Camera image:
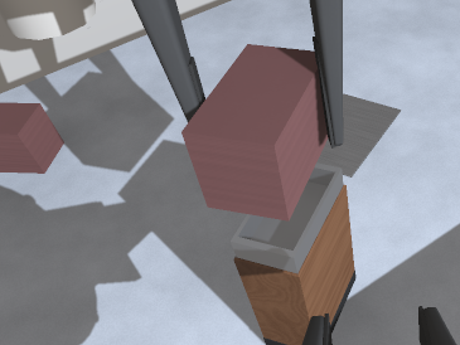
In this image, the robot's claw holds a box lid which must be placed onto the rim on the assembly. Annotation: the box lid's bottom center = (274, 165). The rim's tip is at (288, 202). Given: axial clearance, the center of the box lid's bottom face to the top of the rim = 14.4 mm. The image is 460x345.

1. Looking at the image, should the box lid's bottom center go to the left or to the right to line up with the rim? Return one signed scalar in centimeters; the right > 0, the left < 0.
0.2

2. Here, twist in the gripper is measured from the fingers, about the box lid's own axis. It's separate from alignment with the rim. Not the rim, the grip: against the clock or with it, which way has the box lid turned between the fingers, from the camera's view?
with

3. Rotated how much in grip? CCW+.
-26.8°

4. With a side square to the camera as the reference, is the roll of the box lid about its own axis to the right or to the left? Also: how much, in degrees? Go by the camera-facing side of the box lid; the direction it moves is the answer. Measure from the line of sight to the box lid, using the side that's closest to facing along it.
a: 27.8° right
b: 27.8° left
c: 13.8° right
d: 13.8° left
b

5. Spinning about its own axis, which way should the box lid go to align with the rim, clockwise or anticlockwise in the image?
It should go clockwise.

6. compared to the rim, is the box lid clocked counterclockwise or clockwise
counterclockwise

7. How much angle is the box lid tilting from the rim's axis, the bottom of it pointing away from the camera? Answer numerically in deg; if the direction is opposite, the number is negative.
-2.1

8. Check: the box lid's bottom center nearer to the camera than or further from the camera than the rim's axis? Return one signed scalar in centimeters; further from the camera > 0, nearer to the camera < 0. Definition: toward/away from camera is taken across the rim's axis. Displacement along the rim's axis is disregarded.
0.5

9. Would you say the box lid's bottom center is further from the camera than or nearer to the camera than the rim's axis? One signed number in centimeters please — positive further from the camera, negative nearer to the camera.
0.5

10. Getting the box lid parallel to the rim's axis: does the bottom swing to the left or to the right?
Right

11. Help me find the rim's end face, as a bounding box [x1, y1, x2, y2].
[230, 155, 341, 257]

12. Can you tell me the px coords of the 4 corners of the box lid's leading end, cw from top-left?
(262, 118), (333, 128), (289, 221), (207, 207)

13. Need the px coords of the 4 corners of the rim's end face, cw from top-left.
(284, 155), (341, 168), (293, 257), (230, 241)

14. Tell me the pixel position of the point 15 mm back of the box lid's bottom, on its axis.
(267, 128)

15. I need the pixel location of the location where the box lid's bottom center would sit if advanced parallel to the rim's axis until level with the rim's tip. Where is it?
(281, 195)

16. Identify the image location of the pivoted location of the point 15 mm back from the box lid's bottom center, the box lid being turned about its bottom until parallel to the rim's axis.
(266, 130)
